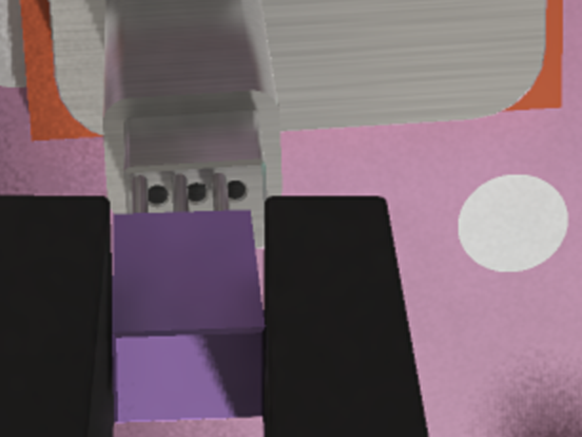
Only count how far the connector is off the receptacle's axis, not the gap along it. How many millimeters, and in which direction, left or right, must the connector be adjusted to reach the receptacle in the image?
1.5 mm, right
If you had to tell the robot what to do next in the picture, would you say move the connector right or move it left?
I'd say move it right.
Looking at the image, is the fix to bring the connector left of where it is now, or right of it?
The fix is to bring it right.
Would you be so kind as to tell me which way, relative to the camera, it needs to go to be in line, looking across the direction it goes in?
Away from the camera
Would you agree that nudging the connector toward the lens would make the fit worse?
Yes
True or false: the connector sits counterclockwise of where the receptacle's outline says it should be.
False.
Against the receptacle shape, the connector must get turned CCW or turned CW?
CCW
